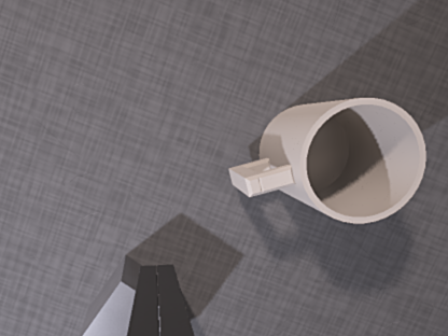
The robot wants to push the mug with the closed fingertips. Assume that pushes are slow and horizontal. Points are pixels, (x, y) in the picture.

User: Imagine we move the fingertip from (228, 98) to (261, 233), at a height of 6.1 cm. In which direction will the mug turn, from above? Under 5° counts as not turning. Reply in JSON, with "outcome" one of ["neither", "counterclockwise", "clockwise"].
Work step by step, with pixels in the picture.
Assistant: In the picture, it goes mostly down.
The center of mass is at (316, 157). Projected to the push's height, it's at (333, 161).
The push's line passes left of the center of mass.
Pushing down, left of the center of mass, turns it counterclockwise.
Answer: {"outcome": "counterclockwise"}
